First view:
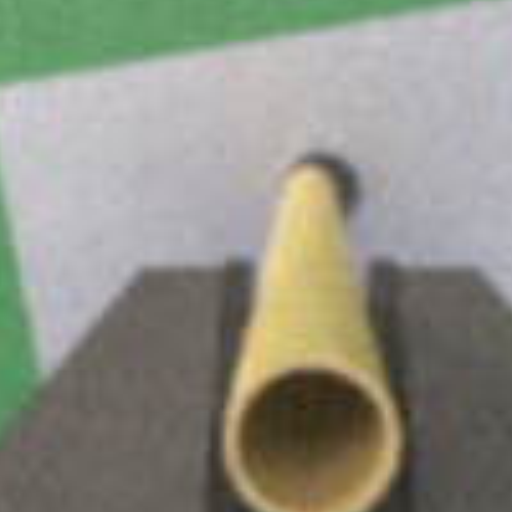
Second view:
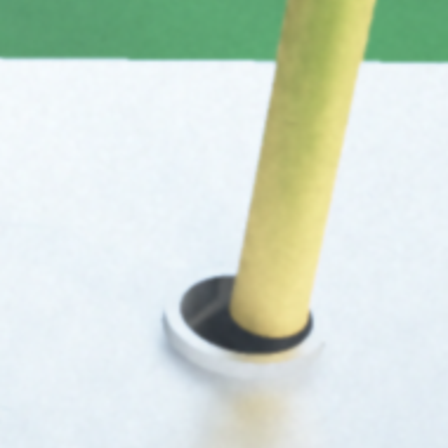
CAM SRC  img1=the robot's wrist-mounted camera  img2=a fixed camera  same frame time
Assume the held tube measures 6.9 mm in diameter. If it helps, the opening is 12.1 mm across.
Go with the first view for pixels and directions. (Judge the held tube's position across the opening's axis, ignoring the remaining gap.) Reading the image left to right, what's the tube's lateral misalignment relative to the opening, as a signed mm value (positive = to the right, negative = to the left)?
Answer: -2 mm
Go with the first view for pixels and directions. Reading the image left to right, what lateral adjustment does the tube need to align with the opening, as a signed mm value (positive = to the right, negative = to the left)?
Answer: +2 mm
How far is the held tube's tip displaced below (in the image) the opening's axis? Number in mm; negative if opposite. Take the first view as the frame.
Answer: 0
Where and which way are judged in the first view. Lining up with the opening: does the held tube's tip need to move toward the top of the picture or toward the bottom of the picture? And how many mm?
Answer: 0 mm
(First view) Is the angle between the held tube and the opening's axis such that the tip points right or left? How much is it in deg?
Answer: 0°
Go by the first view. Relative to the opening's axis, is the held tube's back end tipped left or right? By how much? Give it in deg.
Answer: 0°
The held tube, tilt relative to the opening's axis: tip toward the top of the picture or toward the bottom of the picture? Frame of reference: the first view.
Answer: down
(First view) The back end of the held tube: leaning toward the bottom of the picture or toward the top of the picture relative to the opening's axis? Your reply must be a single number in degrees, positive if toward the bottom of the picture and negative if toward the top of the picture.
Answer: -2
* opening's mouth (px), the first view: [320, 191]
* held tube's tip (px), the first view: [308, 190]
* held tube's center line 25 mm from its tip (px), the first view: [308, 203]
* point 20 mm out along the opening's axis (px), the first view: [323, 206]
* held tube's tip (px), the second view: [268, 312]
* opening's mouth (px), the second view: [246, 313]
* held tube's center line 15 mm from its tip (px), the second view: [295, 176]
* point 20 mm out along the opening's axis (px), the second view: [280, 126]
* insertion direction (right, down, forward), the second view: [-0.04, 0.79, 0.61]
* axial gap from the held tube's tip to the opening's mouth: 1 mm
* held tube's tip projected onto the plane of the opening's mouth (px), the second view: [267, 318]
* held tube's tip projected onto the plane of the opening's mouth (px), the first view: [308, 189]
